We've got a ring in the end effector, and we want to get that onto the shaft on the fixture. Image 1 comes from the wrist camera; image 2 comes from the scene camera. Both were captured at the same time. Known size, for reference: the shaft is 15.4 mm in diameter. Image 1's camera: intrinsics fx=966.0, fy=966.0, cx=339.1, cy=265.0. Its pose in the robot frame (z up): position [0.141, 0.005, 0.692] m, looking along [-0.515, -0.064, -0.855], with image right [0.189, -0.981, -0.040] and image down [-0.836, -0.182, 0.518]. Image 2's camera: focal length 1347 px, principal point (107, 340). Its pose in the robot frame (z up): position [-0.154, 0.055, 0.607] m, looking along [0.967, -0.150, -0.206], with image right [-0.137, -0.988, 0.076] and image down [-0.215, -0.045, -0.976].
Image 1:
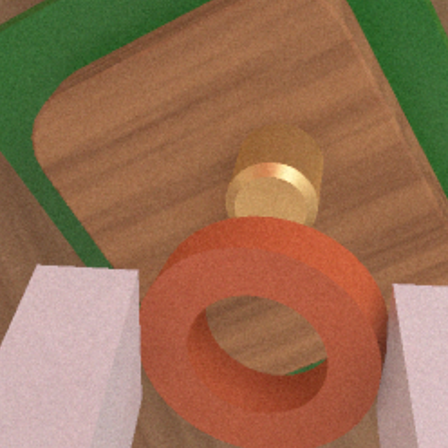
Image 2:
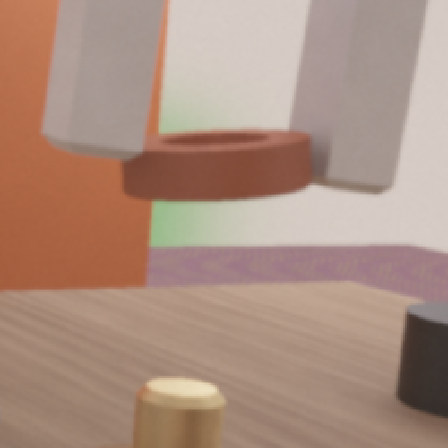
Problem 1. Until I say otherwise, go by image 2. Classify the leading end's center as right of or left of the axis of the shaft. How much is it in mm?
Right, 3 mm
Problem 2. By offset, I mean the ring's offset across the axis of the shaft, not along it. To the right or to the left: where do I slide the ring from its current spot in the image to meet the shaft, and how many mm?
To the left, 3 mm
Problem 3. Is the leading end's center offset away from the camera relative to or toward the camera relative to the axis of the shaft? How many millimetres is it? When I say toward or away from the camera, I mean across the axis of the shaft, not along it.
Away, 3 mm
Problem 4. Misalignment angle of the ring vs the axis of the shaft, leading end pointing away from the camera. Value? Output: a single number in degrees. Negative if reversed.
3
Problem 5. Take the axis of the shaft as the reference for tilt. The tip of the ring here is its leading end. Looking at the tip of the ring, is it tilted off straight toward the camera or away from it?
Away
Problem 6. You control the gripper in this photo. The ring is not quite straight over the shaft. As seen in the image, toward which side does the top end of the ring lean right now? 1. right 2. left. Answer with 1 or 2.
2
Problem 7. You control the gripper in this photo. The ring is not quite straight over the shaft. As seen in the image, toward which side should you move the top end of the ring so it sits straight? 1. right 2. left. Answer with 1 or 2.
1
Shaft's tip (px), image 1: (270, 209)
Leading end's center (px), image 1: (271, 320)
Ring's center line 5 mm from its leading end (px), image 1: (262, 341)
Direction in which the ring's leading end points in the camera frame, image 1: [0.17, -0.51, 0.84]
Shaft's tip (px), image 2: (181, 387)
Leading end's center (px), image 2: (216, 187)
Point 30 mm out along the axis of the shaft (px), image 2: (197, 212)
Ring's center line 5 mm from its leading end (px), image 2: (215, 158)
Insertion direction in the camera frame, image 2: [-0.08, 0.98, 0.21]
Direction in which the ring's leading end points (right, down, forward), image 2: [0.05, 0.97, 0.25]
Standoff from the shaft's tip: 34 mm
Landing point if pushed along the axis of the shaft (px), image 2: (198, 384)
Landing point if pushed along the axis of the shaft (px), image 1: (292, 201)
